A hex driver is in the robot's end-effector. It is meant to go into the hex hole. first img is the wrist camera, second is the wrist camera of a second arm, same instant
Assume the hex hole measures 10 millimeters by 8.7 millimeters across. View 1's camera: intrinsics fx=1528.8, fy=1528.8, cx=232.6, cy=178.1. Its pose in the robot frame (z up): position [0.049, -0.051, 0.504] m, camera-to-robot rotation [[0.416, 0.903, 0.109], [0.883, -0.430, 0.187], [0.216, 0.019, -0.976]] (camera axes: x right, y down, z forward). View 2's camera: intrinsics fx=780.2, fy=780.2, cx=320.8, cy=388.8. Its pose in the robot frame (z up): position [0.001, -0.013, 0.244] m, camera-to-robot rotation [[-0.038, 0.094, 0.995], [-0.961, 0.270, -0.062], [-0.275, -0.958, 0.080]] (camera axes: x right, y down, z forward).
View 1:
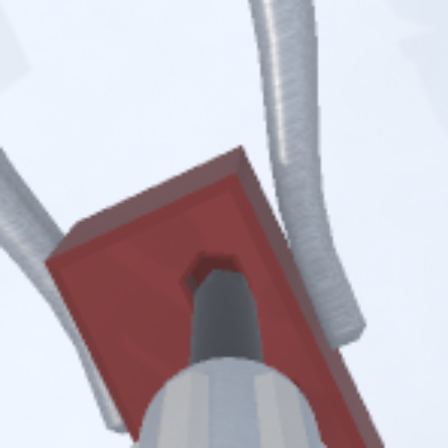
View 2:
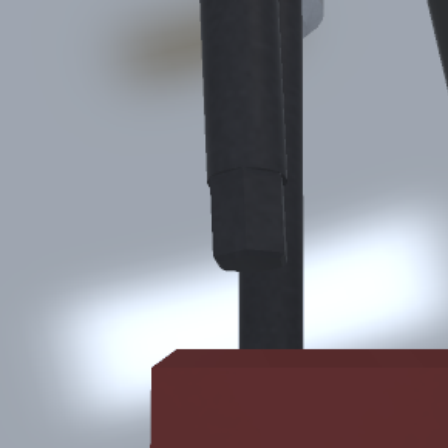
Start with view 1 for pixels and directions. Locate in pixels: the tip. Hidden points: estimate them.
[224, 296]
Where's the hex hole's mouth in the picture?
[215, 284]
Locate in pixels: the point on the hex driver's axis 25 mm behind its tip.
[225, 329]
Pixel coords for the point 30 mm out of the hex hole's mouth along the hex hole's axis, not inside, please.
[206, 326]
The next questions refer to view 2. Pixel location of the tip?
[251, 264]
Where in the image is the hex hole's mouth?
[268, 365]
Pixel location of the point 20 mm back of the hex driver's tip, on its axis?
[243, 101]
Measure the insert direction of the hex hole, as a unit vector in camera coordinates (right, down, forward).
[0.01, 1.00, -0.09]
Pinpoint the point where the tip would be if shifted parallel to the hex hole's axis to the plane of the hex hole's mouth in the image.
[251, 366]
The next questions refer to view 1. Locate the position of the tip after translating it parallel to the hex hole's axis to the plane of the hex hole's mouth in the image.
[227, 280]
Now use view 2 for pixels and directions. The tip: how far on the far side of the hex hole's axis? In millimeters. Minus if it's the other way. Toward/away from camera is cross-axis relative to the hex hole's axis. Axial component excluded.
0.3
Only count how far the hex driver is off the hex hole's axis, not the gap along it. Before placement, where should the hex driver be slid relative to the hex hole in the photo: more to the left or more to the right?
It should be slid more to the right.
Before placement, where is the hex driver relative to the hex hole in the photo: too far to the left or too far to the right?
It's too far to the left.
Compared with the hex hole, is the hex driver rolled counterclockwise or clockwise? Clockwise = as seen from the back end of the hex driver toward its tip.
clockwise
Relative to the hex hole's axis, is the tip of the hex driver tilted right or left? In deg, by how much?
right, 3 degrees
